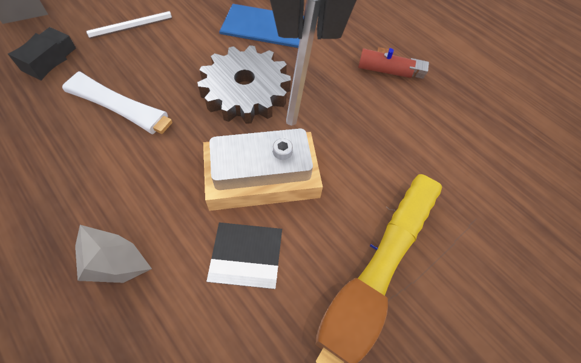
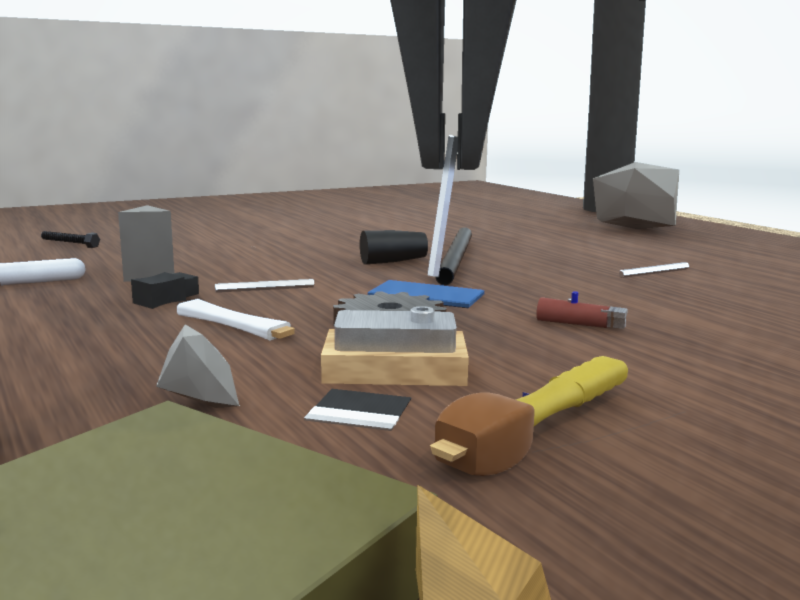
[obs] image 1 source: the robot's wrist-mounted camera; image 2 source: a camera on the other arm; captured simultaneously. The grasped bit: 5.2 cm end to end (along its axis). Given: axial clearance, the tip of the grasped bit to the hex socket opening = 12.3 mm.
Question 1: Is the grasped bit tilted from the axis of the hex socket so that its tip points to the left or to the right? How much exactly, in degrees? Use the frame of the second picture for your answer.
left, 7°
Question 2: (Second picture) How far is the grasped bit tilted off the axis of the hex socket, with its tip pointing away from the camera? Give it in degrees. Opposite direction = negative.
-9
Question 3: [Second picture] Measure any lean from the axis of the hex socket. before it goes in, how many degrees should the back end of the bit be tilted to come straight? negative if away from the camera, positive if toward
+9°
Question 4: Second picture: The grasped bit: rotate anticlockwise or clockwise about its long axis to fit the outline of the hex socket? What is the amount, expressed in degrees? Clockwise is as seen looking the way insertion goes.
anticlockwise, 3°
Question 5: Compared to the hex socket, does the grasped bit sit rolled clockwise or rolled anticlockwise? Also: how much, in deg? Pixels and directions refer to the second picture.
clockwise, 3°
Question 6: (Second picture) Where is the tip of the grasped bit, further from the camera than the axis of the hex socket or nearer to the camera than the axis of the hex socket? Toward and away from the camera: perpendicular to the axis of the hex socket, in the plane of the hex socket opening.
further
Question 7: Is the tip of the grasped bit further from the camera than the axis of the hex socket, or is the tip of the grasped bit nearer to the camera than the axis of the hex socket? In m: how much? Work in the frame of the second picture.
further, 0.0032 m
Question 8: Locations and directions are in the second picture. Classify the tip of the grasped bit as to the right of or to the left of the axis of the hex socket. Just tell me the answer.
right
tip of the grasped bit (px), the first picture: [291, 122]
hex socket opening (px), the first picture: [282, 146]
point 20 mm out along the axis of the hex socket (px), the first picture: [283, 117]
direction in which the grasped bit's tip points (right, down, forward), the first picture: [-0.14, 0.63, 0.77]
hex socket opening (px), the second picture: [422, 309]
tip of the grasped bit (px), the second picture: [432, 275]
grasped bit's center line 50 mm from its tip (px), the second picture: [453, 142]
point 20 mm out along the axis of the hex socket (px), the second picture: [423, 257]
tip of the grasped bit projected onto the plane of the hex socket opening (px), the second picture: [432, 307]
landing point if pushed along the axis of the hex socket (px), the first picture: [290, 139]
